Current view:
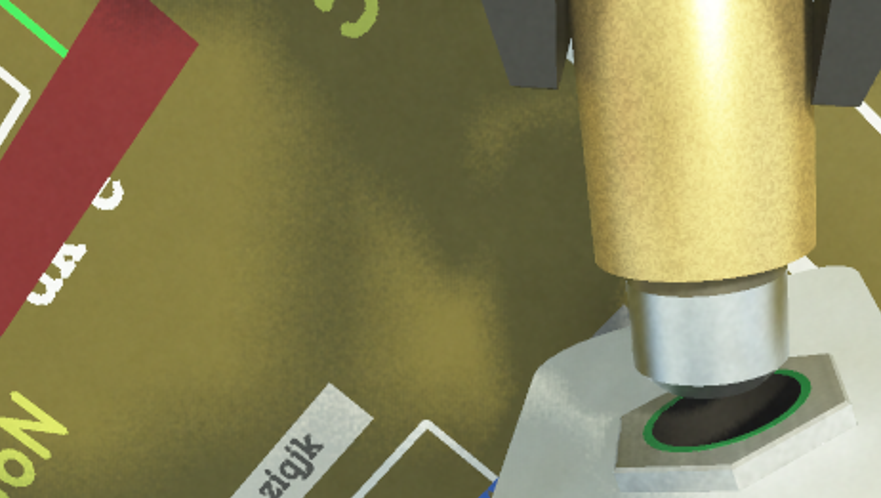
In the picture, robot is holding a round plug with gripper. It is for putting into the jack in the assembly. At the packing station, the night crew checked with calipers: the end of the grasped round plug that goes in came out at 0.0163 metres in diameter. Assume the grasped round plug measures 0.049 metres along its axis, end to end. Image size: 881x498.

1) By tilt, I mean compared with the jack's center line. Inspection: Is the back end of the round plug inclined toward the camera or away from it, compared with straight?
The back end is inclined 2.7° toward the camera.

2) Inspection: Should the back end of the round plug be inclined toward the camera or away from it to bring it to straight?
The back end should be inclined 2.7° away from the camera.

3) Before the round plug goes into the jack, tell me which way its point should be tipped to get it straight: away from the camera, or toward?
Toward

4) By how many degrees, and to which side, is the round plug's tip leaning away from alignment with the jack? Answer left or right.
13.6 degrees, left

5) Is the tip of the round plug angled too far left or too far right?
Too far left

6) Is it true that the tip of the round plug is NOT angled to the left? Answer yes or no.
no

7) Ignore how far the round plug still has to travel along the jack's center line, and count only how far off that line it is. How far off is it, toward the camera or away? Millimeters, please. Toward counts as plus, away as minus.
+2.3 mm

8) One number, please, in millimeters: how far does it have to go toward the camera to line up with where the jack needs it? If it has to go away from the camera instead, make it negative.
-2.3 mm
